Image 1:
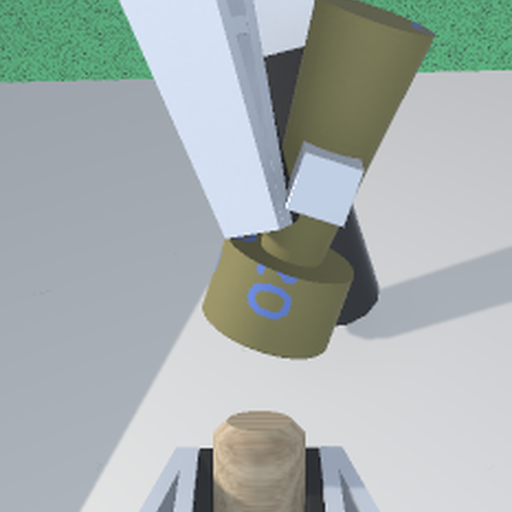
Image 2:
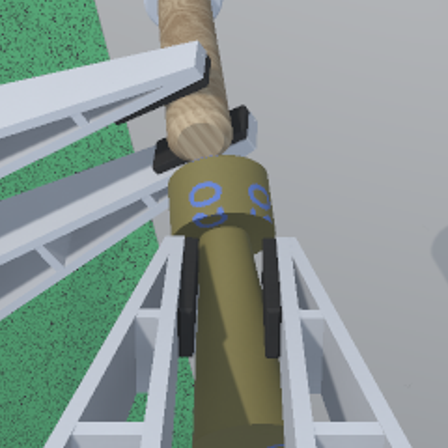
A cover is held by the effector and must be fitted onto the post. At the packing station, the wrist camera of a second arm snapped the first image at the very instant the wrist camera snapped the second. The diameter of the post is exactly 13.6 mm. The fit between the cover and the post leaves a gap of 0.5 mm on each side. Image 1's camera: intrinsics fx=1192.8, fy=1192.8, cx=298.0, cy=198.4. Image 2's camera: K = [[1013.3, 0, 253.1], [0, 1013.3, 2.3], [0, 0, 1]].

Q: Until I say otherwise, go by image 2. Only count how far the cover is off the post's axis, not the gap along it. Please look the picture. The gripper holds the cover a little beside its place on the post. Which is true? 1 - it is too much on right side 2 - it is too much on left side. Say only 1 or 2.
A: 1
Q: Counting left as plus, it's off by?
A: -2 mm
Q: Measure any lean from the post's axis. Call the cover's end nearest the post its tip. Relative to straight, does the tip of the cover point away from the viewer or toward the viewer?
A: toward
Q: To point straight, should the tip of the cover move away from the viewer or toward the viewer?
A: away
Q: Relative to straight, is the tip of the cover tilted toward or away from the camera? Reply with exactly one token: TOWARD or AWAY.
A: TOWARD
